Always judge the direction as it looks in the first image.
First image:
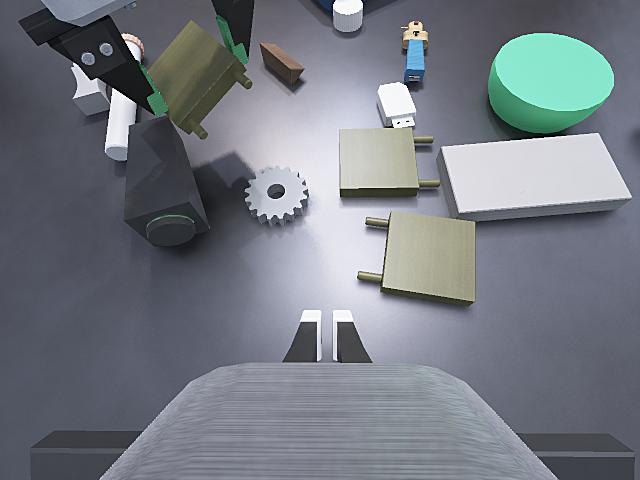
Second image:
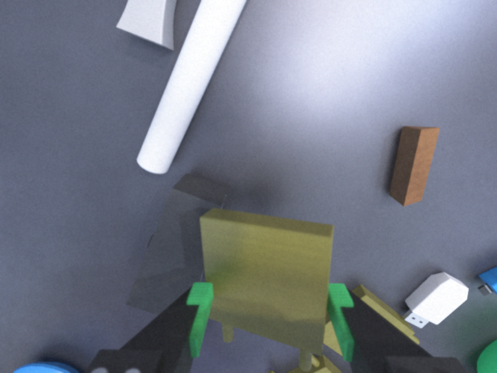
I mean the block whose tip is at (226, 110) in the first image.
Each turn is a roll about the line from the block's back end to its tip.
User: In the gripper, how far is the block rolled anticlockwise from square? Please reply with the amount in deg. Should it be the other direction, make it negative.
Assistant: 19.8
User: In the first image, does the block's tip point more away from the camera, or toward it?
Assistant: Toward
